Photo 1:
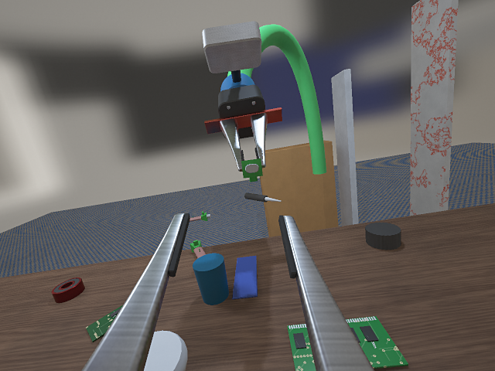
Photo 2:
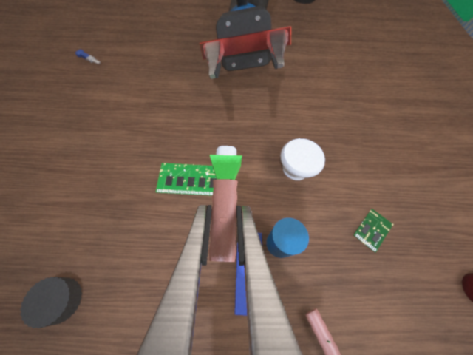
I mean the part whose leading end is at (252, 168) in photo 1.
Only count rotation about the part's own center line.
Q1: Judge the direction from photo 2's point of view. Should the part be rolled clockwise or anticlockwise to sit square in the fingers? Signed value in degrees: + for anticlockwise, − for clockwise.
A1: -2
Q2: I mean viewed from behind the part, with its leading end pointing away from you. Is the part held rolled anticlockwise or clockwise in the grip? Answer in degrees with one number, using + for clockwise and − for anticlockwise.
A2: -2
